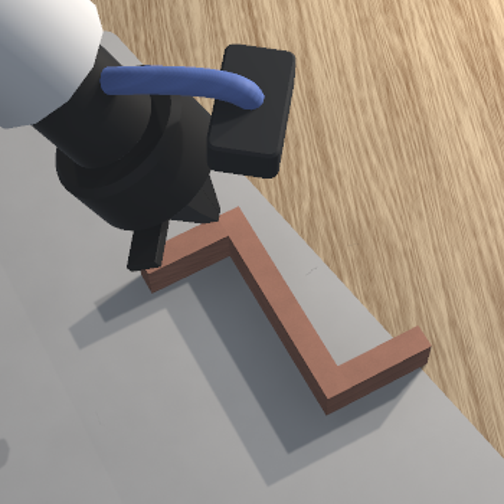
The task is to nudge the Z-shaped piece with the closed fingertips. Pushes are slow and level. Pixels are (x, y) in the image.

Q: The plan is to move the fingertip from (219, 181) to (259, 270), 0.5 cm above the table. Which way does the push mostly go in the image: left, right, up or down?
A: down

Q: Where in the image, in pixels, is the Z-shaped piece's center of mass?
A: (281, 309)

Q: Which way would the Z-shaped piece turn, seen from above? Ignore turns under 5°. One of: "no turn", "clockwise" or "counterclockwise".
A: no turn
